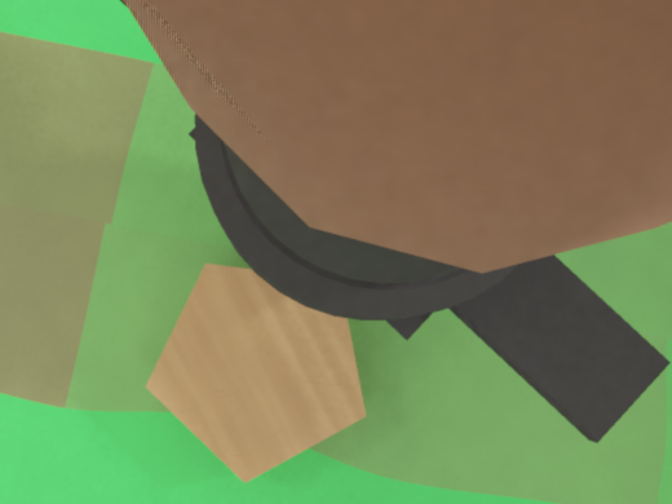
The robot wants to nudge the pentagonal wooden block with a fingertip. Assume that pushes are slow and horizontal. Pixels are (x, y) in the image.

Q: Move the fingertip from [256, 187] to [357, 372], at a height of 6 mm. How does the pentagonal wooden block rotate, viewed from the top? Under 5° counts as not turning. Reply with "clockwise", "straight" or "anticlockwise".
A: clockwise
